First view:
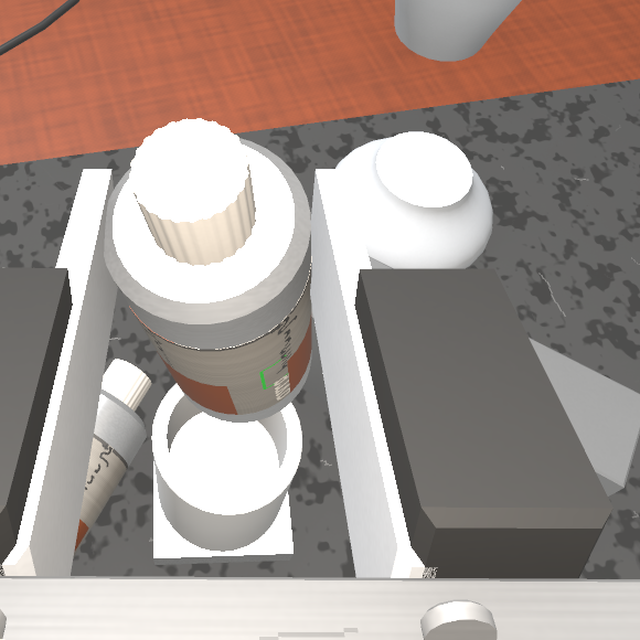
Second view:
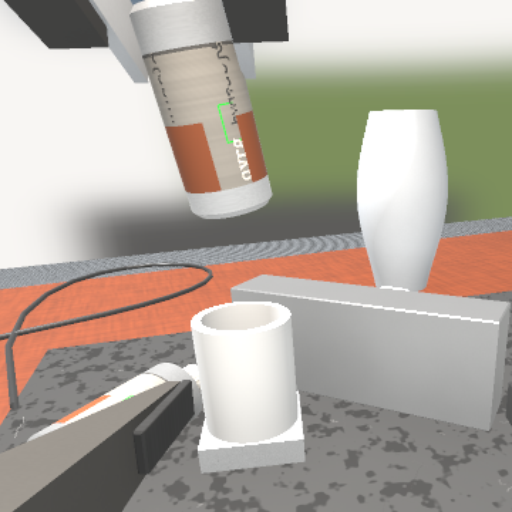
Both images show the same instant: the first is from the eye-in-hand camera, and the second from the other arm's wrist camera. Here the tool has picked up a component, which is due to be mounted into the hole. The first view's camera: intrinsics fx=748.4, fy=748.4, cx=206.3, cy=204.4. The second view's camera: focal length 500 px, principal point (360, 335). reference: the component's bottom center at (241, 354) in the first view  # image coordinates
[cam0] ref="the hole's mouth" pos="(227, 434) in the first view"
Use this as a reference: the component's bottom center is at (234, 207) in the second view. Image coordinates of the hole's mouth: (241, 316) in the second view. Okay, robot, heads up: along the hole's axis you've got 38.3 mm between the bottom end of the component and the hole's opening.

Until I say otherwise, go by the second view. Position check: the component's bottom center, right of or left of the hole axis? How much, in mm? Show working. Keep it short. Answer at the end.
Bottom at (234, 207), hole at (241, 316)
Gap along the axis ≈ 38.3 mm
Pushed straight in, it lands at (245, 312)
Its miss has a component of 4.7 px right
Scale that way ≈ 2.78 px/mm
Offset = 4.7 / 2.78 = 1.7 mm
Answer: 1.7 mm right

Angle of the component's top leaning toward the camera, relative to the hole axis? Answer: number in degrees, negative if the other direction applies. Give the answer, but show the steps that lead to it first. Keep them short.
If it were straight, the component would be seen about 83° from end-on
It's seen about 77° from end-on
Its top leans 83 - 77 = 6° toward the camera, so its bottom points away from the camera
Answer: 6

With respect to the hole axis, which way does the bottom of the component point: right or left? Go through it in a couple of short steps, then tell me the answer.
Bottom at (234, 207)
50 mm back along its center line: (187, 40)
If it were straight, that would be at (215, 40)
The difference has a component of 27.5 px left
At about 3.46 px/mm, that's 27.5 / 3.46 = 7.9 mm
Its top leans asin(7.9 / 50) = 9° that way, so its bottom points right
Answer: right

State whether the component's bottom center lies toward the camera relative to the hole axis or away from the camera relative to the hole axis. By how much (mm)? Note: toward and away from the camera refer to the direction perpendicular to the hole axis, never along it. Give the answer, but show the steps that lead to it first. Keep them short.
The second view: bottom at (234, 207), hole at (241, 316)
The first view: bottom at (241, 354), hole at (227, 434)
Let g be the gap along the axis, d the offset away from the second view's camera, and s the offset to the right in the second view
s ≈ 1.7 mm
In the second view it looks 37.3 mm out along the axis: 0.94 g + 0.33 d = 37.3
In the first view it looks 15.6 mm out along the axis: 0.31 g + 0.92 d + 0.26 s = 15.6
Solving: g = 38.4 mm, d = 3.5 mm
Answer: 3.5 mm away
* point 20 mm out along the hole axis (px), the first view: (231, 405)
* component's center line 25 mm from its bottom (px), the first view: (229, 310)
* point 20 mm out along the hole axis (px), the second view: (235, 262)
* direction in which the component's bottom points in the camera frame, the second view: [0.15, 0.86, 0.50]
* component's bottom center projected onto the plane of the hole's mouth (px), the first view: (232, 419)
